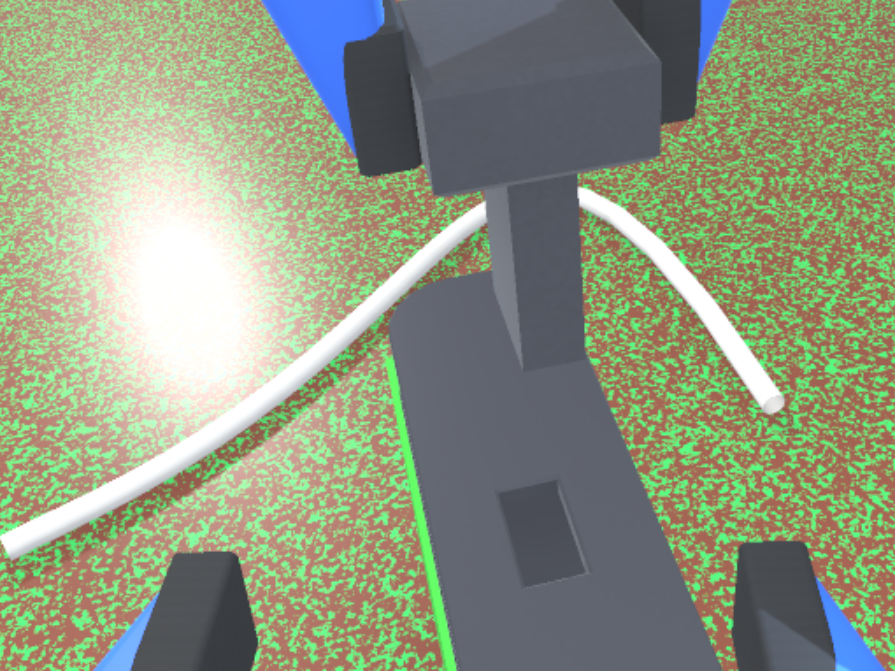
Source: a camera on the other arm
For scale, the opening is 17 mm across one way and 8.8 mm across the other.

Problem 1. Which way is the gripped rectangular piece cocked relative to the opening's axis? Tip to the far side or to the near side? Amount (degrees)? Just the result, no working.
1.5 degrees to the near side
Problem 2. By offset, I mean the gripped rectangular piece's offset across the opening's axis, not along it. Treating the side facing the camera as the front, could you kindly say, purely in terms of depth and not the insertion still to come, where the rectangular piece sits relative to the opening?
In front of it
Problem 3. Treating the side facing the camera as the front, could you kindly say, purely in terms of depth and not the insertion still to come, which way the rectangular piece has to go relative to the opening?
Toward the back
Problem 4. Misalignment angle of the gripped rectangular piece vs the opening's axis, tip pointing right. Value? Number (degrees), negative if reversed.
-0.1
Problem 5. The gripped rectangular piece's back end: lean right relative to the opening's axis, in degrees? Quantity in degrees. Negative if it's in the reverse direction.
0.1
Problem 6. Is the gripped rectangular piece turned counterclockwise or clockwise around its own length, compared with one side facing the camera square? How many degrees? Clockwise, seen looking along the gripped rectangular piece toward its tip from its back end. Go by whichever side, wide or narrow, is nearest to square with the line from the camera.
11.0 degrees counterclockwise
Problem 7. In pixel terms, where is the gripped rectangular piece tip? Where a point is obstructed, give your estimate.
(537, 322)
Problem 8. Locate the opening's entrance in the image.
(541, 529)
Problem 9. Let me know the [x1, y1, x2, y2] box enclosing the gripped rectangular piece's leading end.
[493, 278, 585, 372]
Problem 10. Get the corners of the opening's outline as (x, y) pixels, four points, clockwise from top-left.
(497, 490), (556, 477), (589, 570), (524, 585)
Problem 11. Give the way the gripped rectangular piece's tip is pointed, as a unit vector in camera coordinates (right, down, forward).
[0.07, 0.82, 0.57]
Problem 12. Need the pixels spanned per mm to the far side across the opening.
5.7
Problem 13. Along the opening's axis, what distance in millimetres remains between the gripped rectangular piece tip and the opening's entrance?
43.9 mm
